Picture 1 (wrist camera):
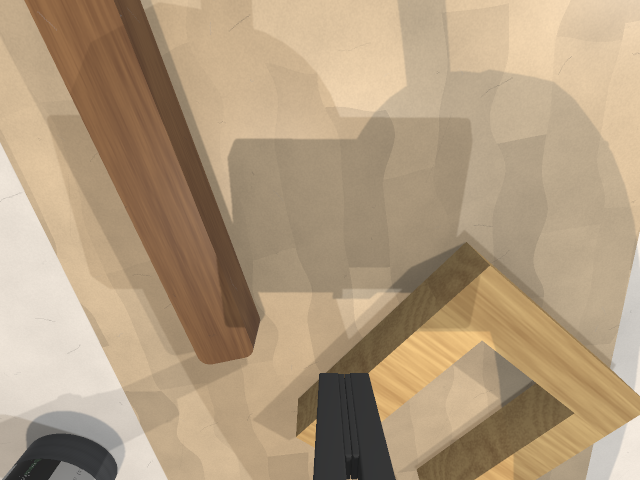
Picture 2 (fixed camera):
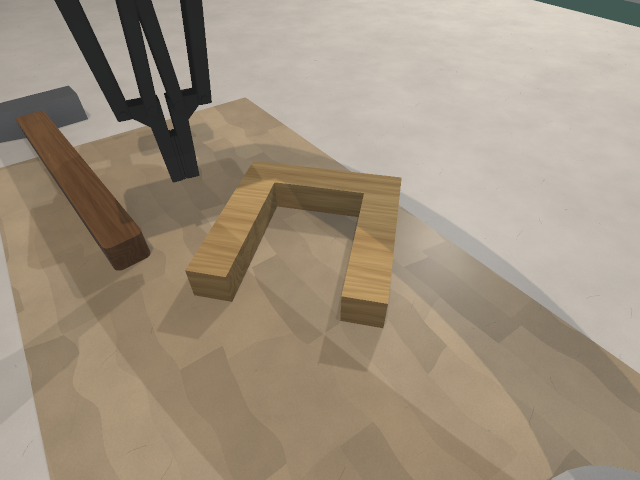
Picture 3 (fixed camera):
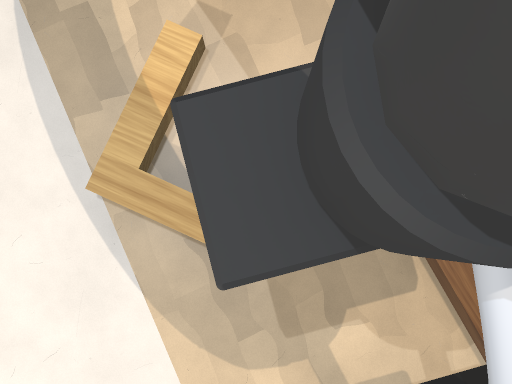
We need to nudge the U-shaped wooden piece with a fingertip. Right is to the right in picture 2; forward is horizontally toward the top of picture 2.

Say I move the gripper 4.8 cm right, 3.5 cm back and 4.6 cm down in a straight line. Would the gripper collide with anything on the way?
Yes
